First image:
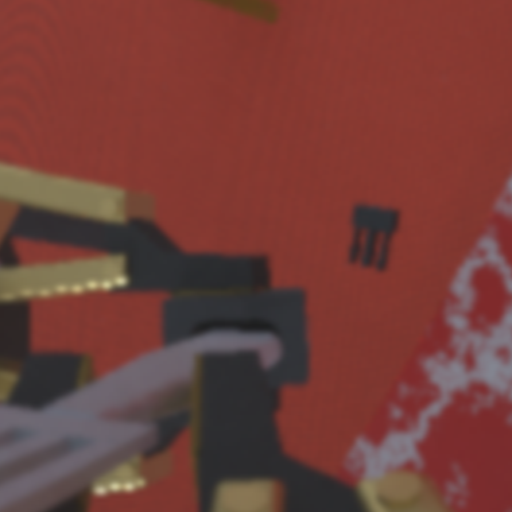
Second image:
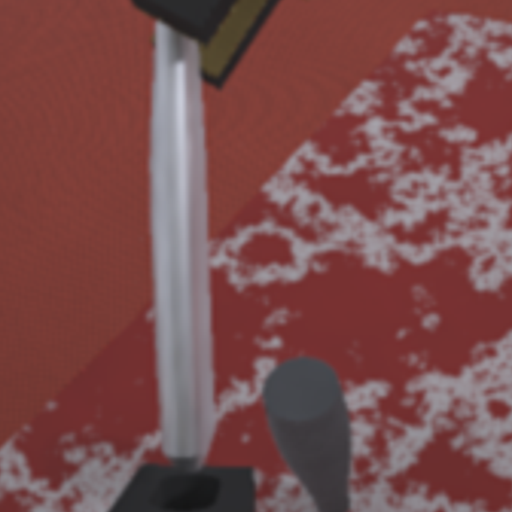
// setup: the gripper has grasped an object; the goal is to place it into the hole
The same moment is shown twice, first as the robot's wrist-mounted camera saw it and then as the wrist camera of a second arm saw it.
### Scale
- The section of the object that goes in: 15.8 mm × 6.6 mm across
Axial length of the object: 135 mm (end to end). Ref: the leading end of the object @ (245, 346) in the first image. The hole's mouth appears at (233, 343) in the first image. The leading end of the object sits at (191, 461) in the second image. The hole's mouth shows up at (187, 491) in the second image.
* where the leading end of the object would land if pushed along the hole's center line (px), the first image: (246, 344)

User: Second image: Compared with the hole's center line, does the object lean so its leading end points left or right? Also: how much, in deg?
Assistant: 1° right

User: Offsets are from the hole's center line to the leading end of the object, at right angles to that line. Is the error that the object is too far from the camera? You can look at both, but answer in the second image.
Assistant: Yes

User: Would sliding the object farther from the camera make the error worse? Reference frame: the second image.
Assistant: Yes
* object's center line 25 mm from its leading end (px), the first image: (218, 359)
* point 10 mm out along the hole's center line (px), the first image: (229, 347)
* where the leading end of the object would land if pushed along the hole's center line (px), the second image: (192, 486)

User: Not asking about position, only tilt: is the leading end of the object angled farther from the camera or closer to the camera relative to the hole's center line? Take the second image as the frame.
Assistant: farther

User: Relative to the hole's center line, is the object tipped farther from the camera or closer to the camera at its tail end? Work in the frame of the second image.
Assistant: closer
